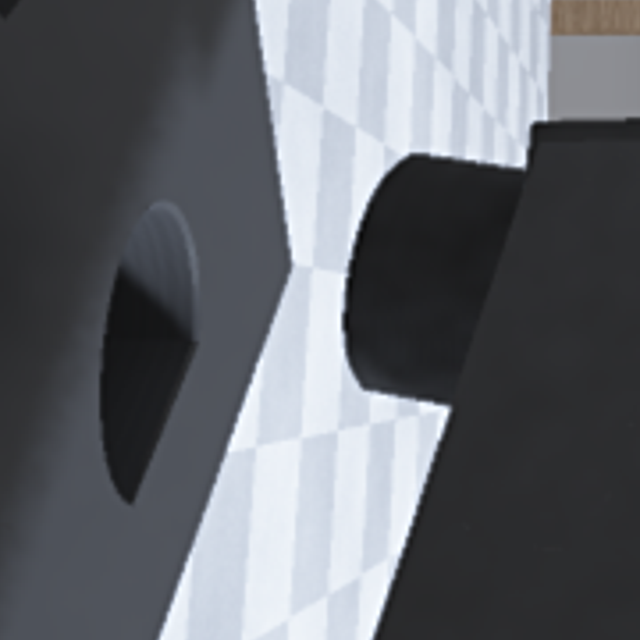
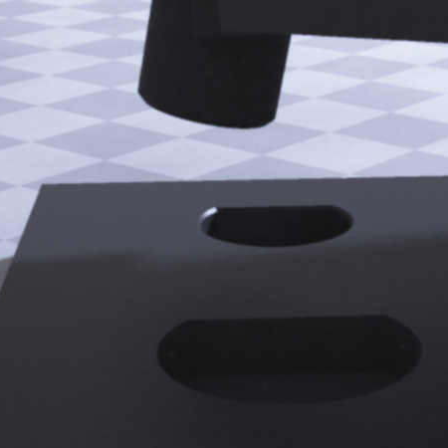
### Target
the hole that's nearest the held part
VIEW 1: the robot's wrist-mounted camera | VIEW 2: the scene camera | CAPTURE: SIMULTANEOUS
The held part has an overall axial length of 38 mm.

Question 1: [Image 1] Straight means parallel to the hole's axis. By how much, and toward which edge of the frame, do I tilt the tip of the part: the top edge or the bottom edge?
9° toward the bottom edge

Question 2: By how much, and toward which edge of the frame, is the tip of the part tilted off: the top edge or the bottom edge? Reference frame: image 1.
9° toward the top edge

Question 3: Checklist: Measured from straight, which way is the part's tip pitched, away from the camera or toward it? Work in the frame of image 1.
The tip is pitched 8° away from the camera.

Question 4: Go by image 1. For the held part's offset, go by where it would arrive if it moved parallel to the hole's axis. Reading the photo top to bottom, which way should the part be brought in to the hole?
Toward the bottom

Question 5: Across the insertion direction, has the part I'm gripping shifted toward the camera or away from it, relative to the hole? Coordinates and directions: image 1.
It has shifted away from the camera.

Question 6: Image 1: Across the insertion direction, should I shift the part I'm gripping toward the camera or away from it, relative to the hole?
I should shift it toward the camera.

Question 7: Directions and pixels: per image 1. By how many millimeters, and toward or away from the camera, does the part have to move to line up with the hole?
8.7 mm toward the camera.
